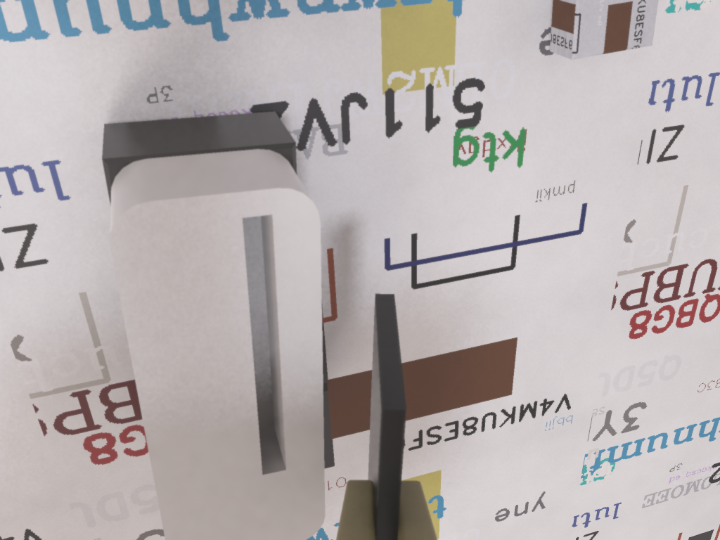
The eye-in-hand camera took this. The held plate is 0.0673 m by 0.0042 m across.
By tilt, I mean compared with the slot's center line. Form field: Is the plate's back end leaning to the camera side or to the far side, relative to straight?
The back end leans 7° to the camera side.

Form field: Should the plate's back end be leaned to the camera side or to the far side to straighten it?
The back end should be leaned 7° to the far side.

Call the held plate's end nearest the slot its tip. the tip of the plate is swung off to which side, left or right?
right

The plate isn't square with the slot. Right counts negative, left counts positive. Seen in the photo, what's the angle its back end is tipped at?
15°

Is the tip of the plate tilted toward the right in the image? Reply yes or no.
yes

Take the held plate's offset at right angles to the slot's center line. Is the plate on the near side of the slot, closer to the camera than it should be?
No

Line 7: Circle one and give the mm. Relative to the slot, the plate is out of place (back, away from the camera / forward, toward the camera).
Back, away from the camera, 25.3 mm

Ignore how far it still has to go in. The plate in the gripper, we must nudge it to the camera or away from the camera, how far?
To the camera, 25.3 mm.

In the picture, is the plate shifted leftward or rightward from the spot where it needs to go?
It's shifted rightward.

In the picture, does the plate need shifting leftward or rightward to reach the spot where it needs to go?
It needs shifting leftward.

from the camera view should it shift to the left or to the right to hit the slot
to the left
